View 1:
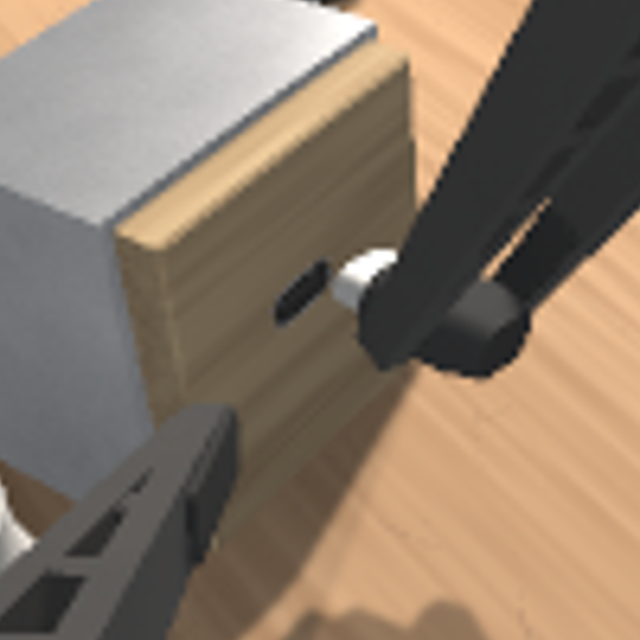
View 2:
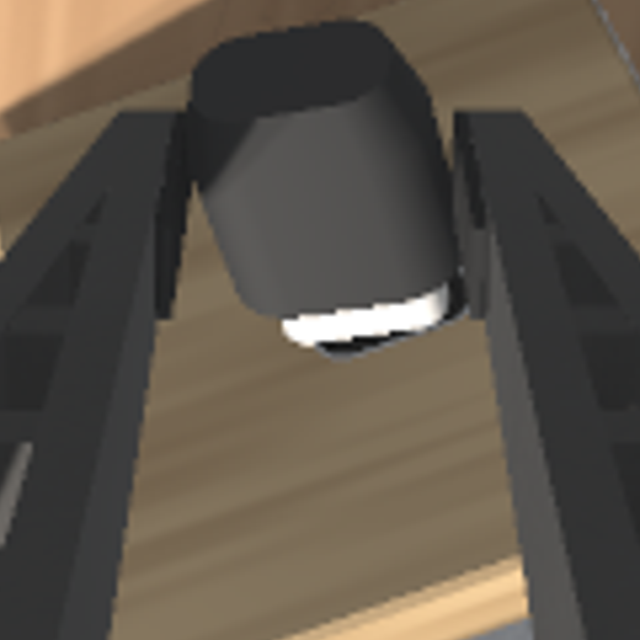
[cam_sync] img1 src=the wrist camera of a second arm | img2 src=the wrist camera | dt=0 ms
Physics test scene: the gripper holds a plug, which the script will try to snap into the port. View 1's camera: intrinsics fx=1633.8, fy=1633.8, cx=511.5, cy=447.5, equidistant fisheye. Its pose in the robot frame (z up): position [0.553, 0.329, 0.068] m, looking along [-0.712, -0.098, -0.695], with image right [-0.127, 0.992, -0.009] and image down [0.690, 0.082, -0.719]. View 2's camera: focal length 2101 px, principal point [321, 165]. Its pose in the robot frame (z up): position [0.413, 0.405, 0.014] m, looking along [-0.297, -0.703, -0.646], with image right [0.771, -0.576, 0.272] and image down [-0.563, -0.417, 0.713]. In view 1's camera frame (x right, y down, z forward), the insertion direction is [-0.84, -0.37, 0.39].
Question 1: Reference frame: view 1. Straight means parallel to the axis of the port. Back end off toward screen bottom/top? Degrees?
Toward screen bottom, 4°
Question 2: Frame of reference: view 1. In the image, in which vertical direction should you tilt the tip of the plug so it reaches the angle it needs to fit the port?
Down
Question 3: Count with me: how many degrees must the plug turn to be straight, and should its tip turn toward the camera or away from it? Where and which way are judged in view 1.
4 degrees, away from the camera.
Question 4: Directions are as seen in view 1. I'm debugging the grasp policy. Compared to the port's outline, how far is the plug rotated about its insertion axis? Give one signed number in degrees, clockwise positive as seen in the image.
15°
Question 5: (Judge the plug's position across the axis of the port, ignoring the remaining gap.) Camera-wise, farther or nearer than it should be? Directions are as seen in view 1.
Nearer
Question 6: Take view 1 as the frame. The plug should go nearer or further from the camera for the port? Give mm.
Further, 2.9 mm.
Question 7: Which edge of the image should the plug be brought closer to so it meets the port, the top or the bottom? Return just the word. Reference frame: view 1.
bottom
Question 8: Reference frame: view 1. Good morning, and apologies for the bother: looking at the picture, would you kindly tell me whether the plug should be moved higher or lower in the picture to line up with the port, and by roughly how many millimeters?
Lower, by 6.1 mm
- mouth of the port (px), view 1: [302, 292]
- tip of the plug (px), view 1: [358, 273]
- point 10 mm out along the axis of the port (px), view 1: [352, 313]
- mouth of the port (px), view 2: [391, 309]
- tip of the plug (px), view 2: [366, 308]
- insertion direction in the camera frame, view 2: [0.19, 0.62, 0.76]
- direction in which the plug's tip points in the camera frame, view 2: [0.22, 0.68, 0.70]
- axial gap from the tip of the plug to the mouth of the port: 9.9 mm
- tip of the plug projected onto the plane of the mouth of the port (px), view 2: [387, 375]
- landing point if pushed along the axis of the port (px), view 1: [308, 253]
